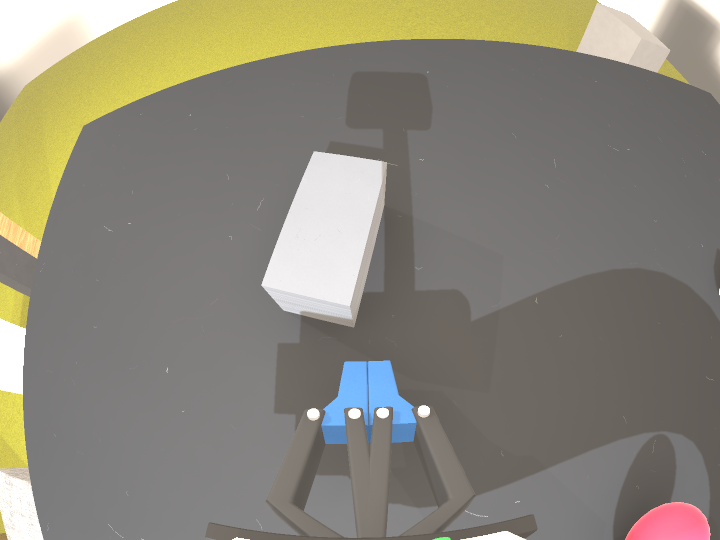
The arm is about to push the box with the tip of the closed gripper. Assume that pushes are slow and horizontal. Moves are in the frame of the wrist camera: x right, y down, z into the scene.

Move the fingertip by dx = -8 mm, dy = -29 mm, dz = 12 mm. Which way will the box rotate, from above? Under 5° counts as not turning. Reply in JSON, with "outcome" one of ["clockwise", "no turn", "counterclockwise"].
{"outcome": "no turn"}

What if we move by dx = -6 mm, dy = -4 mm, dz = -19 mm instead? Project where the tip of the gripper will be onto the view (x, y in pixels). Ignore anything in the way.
[352, 376]

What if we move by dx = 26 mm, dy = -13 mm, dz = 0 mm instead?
[425, 343]

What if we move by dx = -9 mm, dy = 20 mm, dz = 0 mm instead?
[347, 411]

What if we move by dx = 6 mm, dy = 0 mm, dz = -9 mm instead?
[383, 378]
